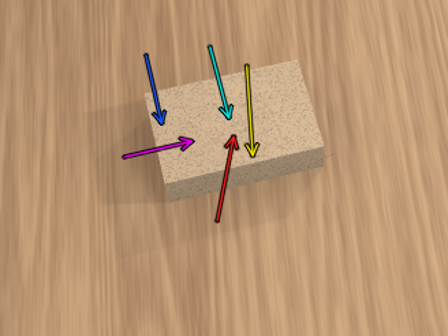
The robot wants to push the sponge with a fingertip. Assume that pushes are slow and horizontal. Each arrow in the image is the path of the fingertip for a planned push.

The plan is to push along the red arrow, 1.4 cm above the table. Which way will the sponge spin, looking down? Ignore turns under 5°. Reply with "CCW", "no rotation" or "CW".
no rotation
